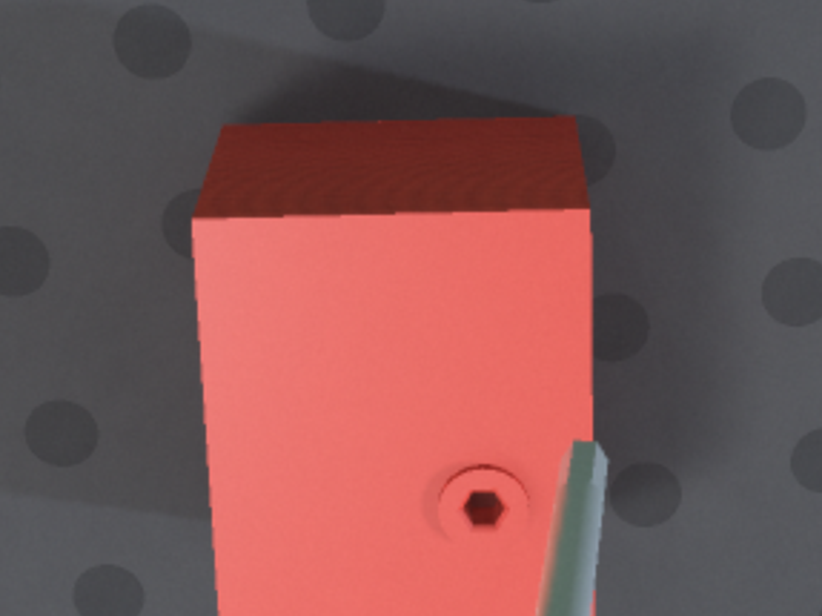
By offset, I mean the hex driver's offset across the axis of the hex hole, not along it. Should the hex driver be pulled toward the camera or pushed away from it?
pushed

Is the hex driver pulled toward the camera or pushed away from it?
pulled

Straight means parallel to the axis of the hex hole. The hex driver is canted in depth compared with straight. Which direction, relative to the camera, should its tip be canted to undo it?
Toward the camera

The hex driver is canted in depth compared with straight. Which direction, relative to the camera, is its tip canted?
Away from the camera

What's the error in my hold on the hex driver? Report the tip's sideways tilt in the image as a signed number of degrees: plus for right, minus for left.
6°

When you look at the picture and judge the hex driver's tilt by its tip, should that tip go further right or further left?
The tip should go further left.

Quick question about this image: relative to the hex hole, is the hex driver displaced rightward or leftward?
It's displaced rightward.

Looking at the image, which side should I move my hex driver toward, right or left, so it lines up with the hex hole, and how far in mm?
Left, 10 mm

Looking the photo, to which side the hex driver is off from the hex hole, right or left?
Right
